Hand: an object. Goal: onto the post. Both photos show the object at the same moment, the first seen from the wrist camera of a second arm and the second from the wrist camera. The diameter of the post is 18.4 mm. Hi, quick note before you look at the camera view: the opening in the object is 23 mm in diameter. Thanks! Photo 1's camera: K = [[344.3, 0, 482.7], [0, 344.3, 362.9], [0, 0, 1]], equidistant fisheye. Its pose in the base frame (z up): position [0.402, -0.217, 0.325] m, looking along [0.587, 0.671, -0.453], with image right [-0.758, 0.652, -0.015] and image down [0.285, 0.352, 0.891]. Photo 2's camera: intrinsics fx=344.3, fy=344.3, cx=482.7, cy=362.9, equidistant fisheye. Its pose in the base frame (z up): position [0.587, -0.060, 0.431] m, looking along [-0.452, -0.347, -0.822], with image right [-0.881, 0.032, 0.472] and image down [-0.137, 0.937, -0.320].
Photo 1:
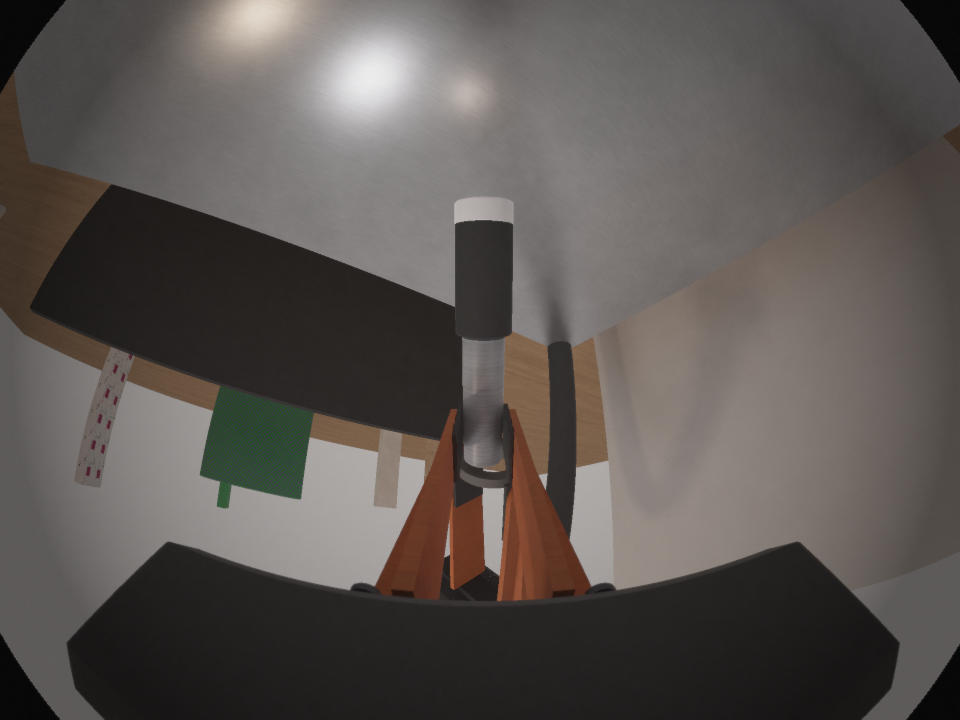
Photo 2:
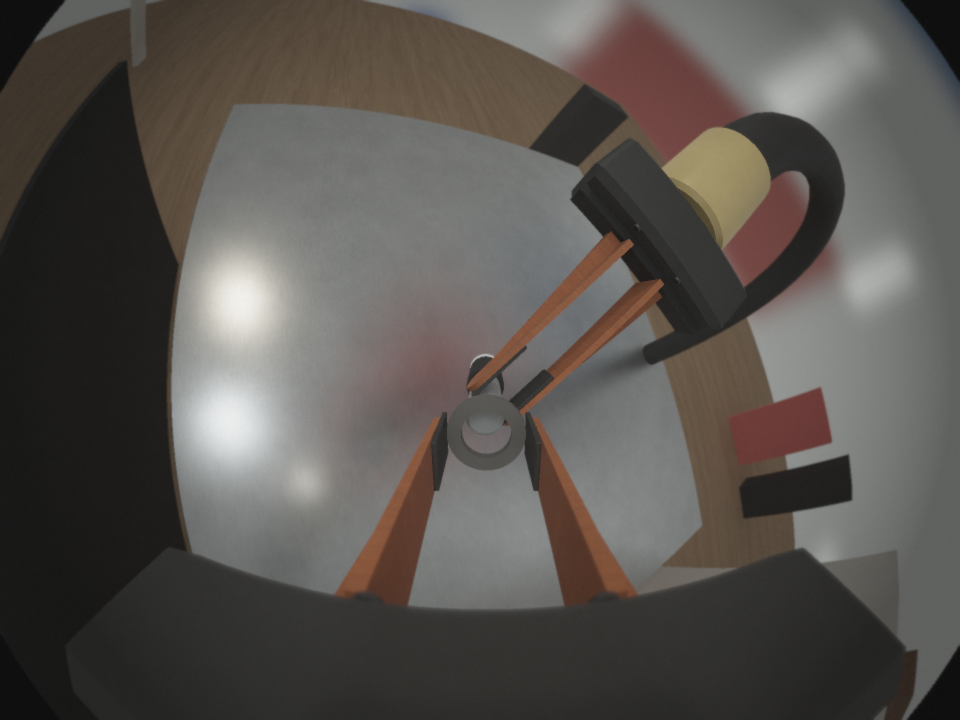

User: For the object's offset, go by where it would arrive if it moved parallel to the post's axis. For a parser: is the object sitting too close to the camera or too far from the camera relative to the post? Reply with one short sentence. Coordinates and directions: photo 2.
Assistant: It is too far from the camera.
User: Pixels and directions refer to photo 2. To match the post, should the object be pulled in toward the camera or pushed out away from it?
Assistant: Pulled in
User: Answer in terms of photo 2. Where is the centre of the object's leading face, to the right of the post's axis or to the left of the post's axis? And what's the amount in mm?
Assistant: 0.6 mm right
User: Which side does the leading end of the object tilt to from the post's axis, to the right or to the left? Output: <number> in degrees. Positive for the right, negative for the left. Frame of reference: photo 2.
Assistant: 1.2
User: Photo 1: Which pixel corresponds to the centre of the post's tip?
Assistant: (483, 459)
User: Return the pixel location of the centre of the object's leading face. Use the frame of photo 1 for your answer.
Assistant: (492, 459)
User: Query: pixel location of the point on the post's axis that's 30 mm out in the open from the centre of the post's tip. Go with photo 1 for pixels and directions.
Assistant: (482, 507)
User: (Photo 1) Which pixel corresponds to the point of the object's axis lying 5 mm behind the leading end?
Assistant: (491, 467)
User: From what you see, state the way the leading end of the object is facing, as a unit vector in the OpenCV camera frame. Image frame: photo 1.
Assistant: [0.04, -0.97, -0.25]
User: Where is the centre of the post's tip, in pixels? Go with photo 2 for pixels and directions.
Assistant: (485, 418)
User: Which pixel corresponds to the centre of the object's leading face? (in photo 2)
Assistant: (486, 431)
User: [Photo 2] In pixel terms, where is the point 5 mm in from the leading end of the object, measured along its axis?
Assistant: (486, 435)
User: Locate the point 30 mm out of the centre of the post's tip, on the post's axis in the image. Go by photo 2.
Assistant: (484, 444)
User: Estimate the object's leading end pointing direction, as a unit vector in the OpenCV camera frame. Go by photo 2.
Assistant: [0.03, -0.16, 0.99]
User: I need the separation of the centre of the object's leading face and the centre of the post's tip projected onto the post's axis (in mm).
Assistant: 2.0
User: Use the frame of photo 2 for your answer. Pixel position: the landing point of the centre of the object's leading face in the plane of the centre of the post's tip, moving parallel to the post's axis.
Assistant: (486, 429)
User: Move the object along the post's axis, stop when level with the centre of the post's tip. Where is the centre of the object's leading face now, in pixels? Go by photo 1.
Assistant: (492, 456)
